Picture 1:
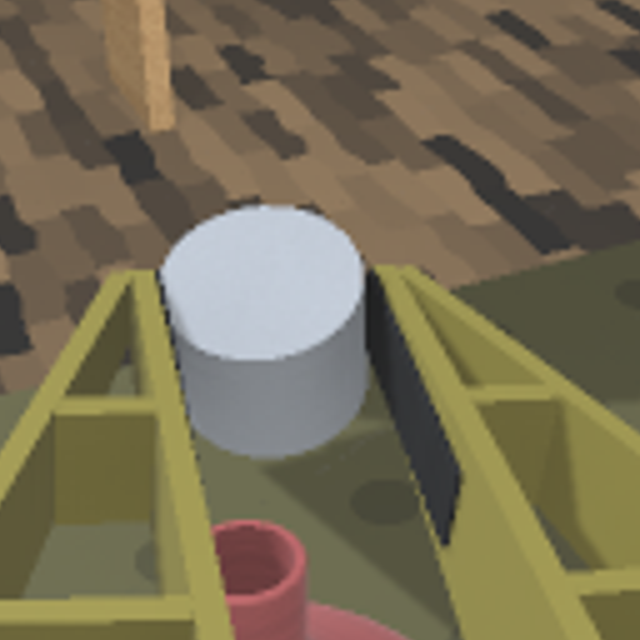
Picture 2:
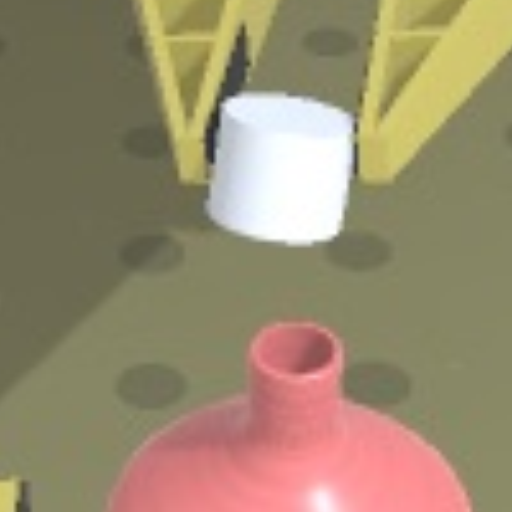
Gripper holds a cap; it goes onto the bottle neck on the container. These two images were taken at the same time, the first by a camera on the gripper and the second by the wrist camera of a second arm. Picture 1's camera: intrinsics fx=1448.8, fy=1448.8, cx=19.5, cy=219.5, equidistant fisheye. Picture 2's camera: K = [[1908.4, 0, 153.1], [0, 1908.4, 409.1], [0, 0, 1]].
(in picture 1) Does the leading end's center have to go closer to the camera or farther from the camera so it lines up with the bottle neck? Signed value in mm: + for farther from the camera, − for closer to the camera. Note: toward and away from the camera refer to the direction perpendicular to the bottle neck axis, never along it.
-0.6
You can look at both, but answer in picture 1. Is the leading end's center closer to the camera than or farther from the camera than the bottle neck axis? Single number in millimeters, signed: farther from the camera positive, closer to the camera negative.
0.6
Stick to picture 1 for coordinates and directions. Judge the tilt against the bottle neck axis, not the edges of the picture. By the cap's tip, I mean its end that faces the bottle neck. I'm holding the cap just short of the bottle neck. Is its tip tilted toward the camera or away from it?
Away from the camera.
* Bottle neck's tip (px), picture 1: (243, 559)
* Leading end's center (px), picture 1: (273, 381)
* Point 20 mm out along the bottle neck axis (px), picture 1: (234, 397)
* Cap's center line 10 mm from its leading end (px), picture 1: (264, 310)
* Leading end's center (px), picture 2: (273, 219)
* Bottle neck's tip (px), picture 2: (296, 349)
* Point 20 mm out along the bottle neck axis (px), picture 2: (301, 228)
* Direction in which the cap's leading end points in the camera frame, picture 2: [-0.13, 0.90, 0.43]
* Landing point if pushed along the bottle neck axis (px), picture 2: (269, 347)
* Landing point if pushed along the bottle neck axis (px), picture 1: (278, 553)
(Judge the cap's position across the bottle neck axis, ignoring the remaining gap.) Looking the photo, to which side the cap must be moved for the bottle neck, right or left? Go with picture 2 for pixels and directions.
Right
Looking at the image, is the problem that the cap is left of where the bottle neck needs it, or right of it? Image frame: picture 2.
It's left of it.
